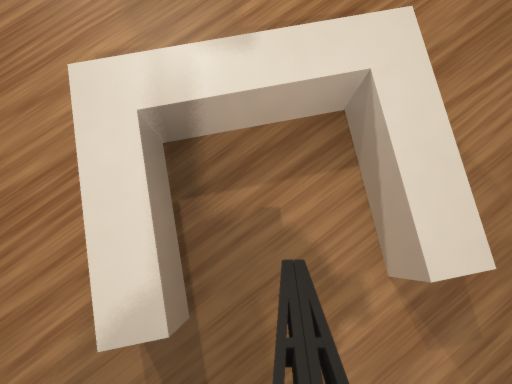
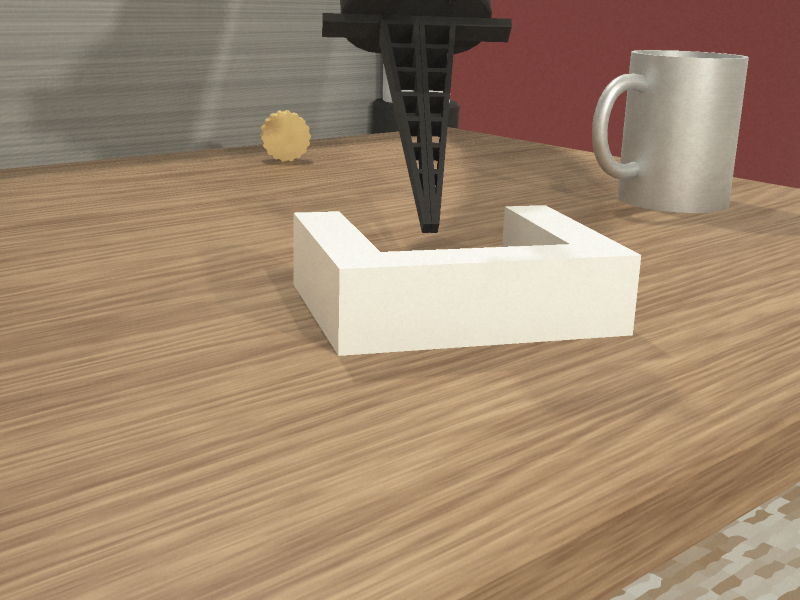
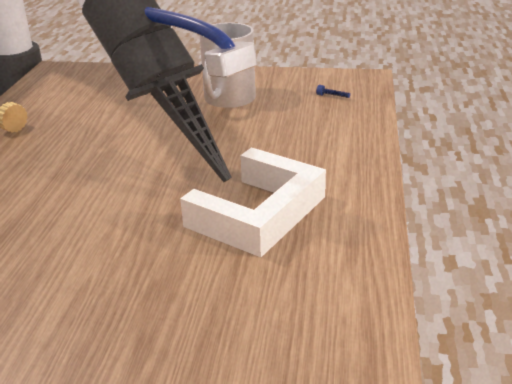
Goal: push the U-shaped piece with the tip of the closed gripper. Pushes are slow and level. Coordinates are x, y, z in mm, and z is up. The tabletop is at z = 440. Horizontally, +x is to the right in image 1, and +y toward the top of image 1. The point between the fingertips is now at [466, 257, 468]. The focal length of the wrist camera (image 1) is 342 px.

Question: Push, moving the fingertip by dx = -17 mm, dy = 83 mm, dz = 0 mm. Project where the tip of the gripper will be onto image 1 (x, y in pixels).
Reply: [242, 42]

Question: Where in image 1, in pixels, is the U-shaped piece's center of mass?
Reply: [262, 146]

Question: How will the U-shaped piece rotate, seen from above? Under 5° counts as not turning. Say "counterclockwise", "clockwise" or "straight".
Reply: straight
